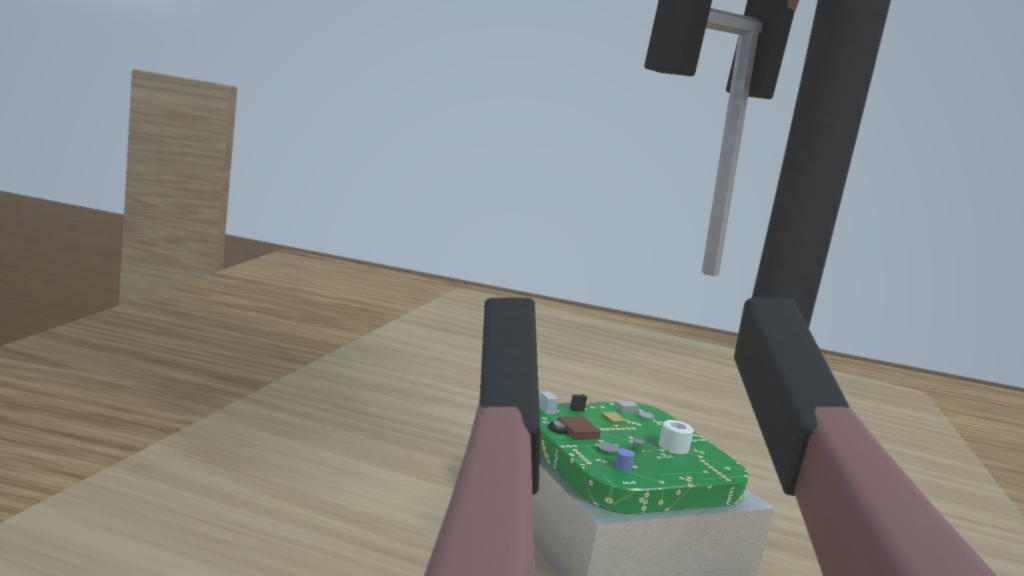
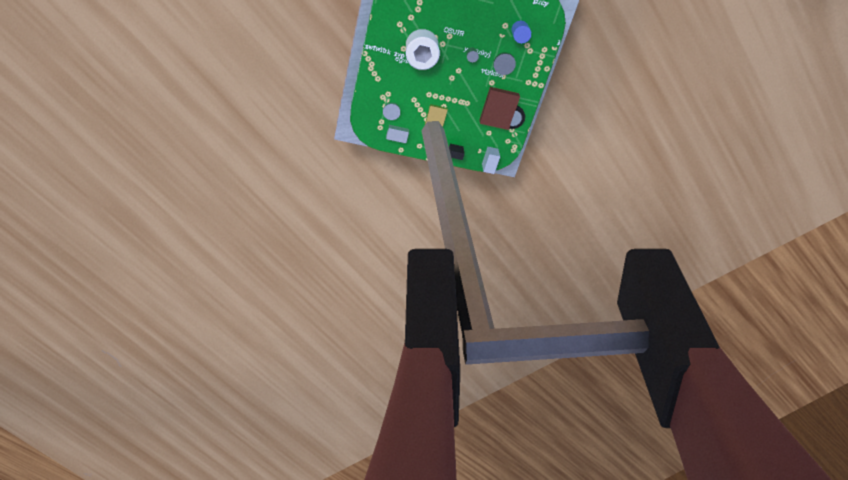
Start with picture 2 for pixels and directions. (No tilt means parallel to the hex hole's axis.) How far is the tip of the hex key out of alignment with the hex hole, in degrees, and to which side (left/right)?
4 degrees, left
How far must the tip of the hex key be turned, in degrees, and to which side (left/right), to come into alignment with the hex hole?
4 degrees, right
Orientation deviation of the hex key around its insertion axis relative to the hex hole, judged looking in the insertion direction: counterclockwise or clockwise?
counterclockwise
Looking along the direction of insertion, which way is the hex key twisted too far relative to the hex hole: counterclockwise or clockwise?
counterclockwise
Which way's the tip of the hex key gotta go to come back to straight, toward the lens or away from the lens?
Away
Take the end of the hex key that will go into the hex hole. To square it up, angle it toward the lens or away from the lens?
Away from the lens
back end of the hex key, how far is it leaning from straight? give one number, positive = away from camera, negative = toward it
+2°
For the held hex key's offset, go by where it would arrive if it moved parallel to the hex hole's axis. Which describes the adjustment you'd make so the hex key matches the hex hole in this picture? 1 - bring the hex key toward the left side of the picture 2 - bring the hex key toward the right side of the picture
1
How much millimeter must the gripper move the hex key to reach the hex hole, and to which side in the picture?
1 mm to the left
